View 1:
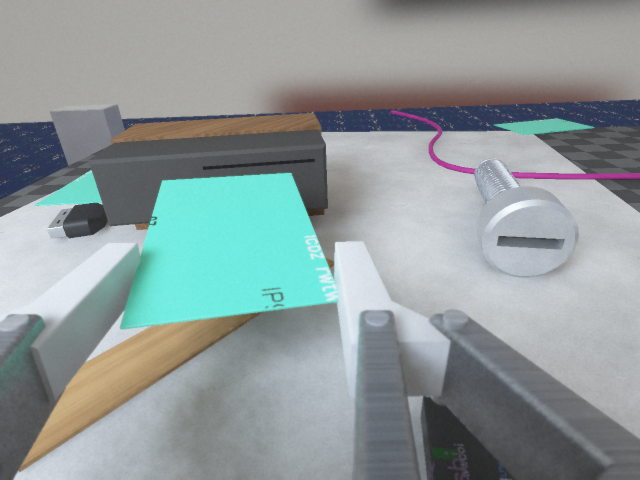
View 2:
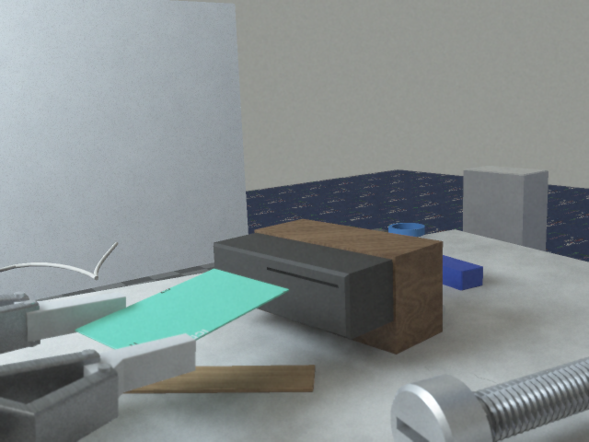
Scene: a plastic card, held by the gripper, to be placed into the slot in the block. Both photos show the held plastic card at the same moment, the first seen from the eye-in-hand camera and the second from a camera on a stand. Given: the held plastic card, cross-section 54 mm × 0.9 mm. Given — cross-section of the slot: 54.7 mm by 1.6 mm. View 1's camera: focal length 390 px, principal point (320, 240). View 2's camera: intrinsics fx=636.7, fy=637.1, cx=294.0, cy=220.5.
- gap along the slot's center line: 25 mm
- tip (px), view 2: (249, 279)
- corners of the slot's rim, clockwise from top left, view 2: (267, 267), (337, 284), (337, 287), (267, 270)
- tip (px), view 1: (228, 177)
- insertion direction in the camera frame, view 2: [0.72, -0.17, 0.67]
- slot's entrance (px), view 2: (300, 277)
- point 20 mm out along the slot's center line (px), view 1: (258, 177)
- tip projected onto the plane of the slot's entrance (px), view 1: (233, 161)
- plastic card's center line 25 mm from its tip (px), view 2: (214, 295)
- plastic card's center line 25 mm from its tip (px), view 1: (230, 203)
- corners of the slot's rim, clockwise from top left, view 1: (204, 166), (313, 158), (313, 162), (204, 169)
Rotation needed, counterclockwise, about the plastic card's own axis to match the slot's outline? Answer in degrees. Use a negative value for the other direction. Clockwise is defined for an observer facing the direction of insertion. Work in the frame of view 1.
+3
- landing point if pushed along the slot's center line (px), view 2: (285, 268)
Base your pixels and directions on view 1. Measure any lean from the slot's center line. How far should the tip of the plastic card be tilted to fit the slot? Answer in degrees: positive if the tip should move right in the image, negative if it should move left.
+7°
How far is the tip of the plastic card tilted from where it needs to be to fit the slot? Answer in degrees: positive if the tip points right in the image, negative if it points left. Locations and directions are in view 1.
-7°
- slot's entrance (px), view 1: (259, 164)
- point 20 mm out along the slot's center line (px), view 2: (272, 285)
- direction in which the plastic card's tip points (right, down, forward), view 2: [0.64, -0.27, 0.72]
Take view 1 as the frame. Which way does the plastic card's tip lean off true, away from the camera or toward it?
Toward
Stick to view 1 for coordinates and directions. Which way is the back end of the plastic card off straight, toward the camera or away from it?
Away from the camera, by 3°.
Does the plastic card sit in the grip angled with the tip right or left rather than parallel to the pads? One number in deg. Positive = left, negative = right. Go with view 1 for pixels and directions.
+11
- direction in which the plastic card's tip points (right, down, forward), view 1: [-0.21, -0.53, 0.82]
